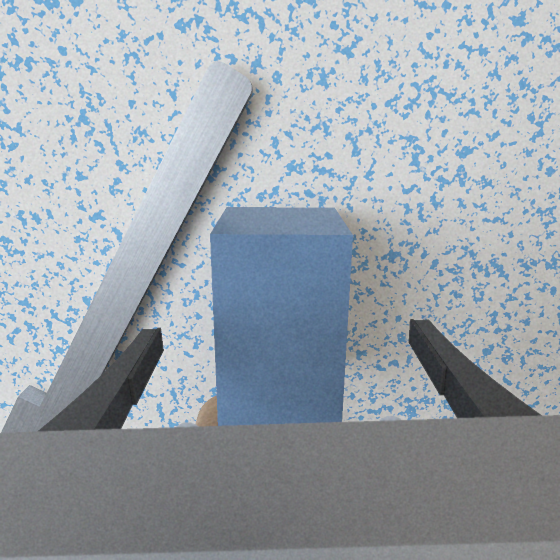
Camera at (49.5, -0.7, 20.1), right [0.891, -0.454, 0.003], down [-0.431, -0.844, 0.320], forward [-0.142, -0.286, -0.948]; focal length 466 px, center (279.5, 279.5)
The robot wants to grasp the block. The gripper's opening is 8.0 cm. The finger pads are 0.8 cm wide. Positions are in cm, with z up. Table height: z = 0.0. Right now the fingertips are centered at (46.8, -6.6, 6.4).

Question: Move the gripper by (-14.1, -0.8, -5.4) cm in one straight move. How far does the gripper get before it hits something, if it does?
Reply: About 3.3 cm
